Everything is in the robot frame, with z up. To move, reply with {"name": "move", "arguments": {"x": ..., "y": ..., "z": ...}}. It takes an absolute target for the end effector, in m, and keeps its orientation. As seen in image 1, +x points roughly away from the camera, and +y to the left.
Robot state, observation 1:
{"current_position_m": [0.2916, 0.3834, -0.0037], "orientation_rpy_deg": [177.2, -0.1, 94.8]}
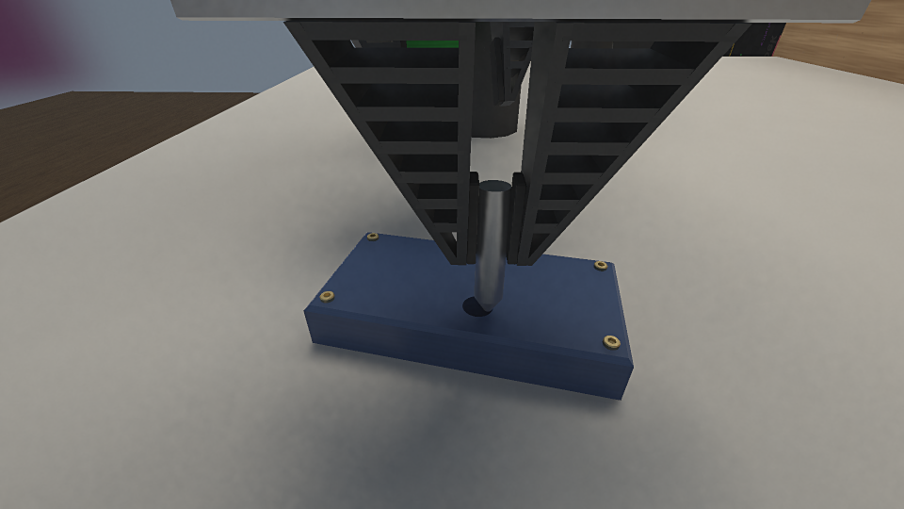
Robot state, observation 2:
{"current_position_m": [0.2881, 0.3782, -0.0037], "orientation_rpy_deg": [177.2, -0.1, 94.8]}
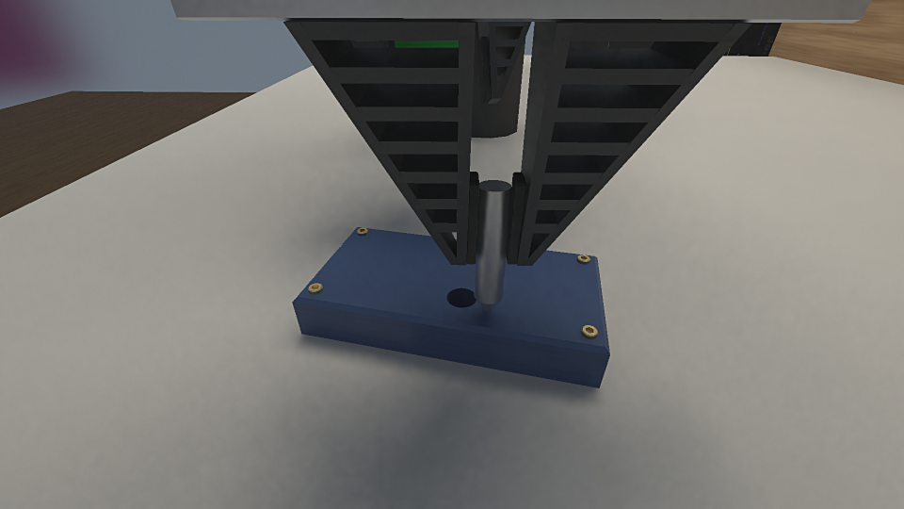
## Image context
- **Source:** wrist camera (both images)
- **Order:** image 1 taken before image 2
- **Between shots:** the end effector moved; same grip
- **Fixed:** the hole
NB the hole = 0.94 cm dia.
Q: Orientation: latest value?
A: [177.2, -0.1, 94.8]
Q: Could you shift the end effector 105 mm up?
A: {"name": "move", "arguments": {"x": 0.2881, "y": 0.3782, "z": 0.1013}}
